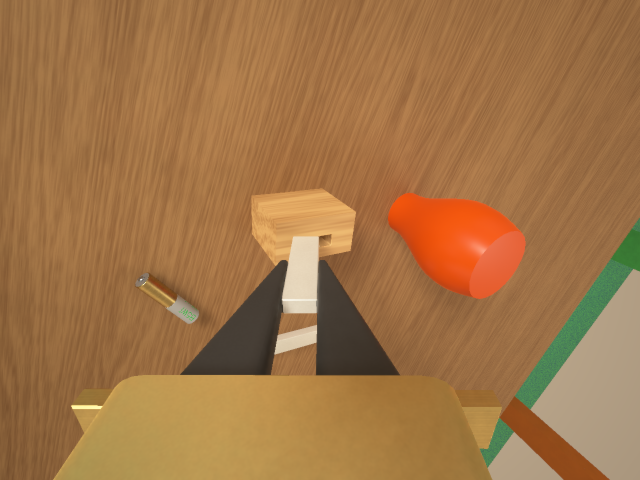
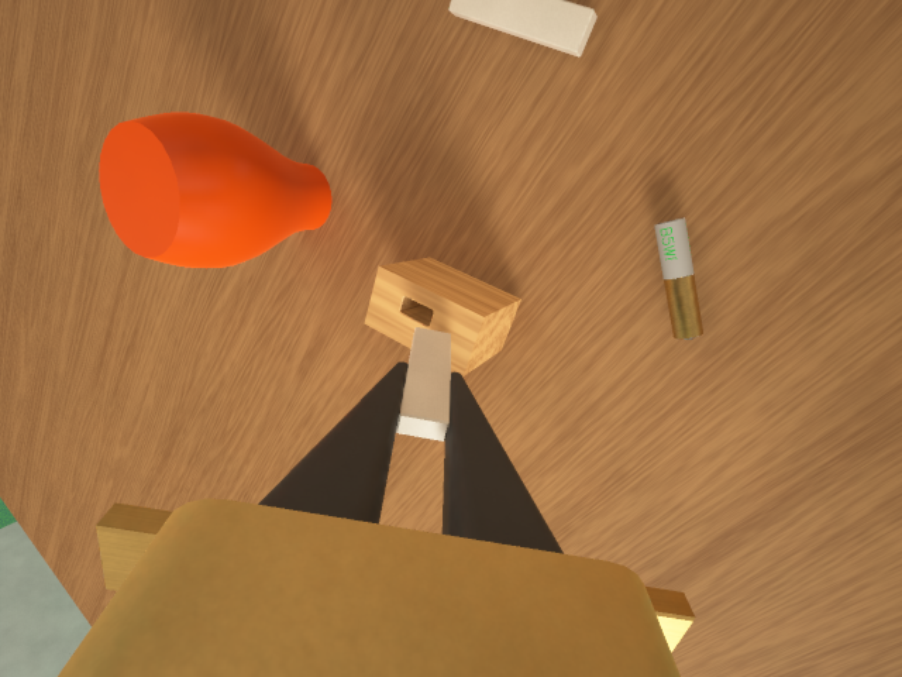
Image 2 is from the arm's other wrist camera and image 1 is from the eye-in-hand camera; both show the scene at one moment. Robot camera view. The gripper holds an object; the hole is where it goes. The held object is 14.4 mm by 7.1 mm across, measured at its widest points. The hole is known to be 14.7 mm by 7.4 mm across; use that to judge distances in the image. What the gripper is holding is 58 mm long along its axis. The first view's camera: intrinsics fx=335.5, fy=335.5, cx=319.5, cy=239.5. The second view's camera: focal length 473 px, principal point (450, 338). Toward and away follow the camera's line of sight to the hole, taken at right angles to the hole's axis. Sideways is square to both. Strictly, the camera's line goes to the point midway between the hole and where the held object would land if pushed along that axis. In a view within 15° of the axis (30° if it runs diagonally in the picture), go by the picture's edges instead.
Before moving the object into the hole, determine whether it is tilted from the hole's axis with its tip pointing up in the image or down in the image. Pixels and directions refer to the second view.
Up

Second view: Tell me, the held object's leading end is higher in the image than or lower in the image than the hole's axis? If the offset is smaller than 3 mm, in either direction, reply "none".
Lower

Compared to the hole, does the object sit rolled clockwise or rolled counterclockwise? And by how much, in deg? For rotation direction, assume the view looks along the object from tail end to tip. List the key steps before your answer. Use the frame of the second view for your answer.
Across its tip, its midline runs from (415, 334) to (448, 340)
Matched to the hole, that would run from (415, 333) to (448, 342)
So it's rolled about 4° counterclockwise
Answer: Counterclockwise, 4°

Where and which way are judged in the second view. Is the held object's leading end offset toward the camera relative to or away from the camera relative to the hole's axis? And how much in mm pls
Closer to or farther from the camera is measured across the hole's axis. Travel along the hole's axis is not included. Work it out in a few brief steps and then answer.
The second view: tip at (431, 337), hole at (416, 311)
The first view: tip at (306, 241), hole at (320, 241)
Let g be the gap along the axis, d the offset away from the second view's camera, and s the offset downward in the second view
s ≈ 12.0 mm
In the second view it looks -2.4 mm out along the axis: 0.55 g + 0.83 d - 0.05 s = -2.4
In the first view it looks 5.6 mm across the axis (down is positive): -1.0 d + 0.01 s = 5.6
Solving: g = 5.0 mm, d = -5.5 mm
Answer: Toward, 5.5 mm

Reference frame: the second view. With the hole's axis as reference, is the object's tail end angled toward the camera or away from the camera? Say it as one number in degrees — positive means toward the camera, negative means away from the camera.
20
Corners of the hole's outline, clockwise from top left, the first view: (310, 238), (332, 234), (330, 245), (309, 249)
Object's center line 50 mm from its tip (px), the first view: (300, 294)
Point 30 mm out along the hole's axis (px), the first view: (348, 267)
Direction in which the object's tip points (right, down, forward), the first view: [0.01, -0.44, 0.90]
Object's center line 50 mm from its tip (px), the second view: (424, 411)
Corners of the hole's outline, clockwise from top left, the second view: (403, 295), (433, 310), (428, 327), (399, 312)
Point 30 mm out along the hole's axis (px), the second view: (371, 327)
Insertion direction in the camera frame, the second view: [0.46, -0.23, 0.86]
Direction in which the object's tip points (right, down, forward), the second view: [0.01, -0.44, 0.90]
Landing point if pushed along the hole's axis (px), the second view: (437, 334)
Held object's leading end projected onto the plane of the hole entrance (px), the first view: (302, 237)

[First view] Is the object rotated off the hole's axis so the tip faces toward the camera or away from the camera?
Away
